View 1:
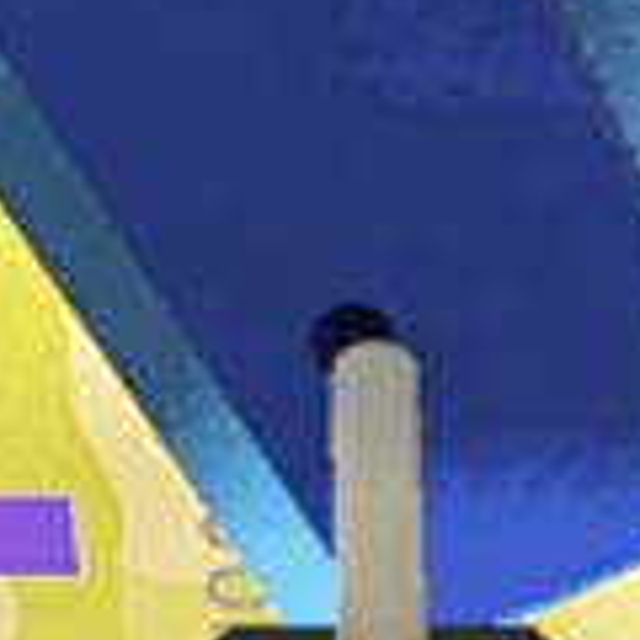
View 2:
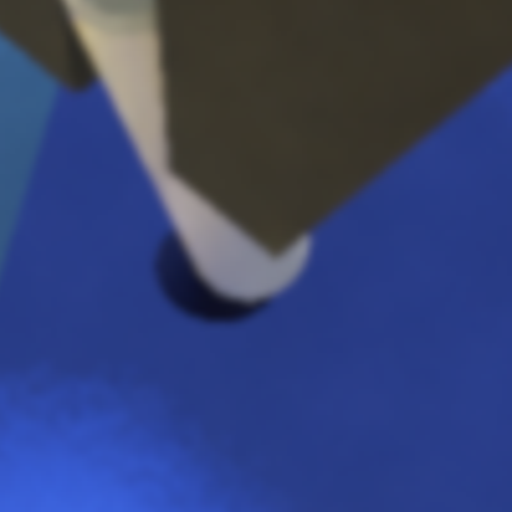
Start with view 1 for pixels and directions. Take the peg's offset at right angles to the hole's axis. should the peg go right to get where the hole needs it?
no

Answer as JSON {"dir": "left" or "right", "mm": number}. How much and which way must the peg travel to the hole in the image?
{"dir": "left", "mm": 1.4}

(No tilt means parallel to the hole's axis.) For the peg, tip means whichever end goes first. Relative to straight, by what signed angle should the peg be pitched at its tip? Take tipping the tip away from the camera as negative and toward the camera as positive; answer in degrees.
-22°

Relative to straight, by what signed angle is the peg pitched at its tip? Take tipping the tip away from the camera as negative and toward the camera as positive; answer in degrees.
+22°
